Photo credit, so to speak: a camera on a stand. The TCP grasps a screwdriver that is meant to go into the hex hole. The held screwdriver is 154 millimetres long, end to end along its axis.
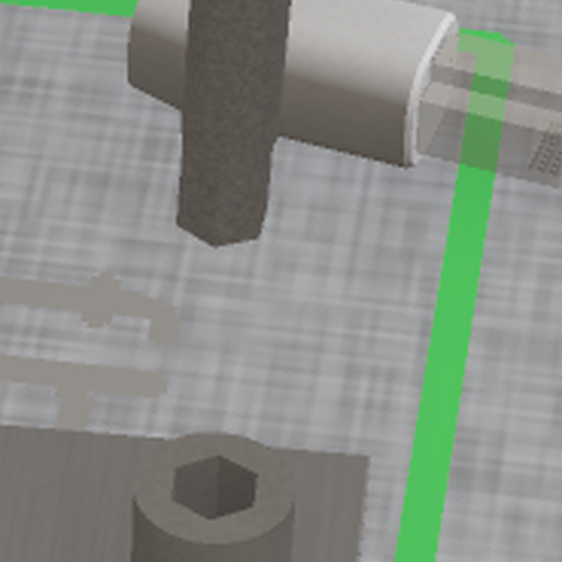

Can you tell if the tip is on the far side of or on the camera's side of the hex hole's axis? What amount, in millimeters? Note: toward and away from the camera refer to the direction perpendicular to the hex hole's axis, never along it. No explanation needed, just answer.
0.6 mm to the far side
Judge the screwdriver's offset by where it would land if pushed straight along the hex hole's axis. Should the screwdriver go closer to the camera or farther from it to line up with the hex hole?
Closer
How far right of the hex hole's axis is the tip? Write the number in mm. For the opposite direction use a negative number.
-0.4
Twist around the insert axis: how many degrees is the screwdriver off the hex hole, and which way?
5°, clockwise
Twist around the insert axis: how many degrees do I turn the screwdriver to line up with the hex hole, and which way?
5°, counterclockwise
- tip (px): [221, 220]
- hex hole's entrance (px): [214, 487]
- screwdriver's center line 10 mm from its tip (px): [229, 129]
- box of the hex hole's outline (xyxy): [171, 456, 257, 518]
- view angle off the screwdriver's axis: 50°
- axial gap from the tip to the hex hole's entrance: 30.3 mm
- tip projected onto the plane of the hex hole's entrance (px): [210, 482]
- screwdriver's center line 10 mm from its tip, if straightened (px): [225, 128]
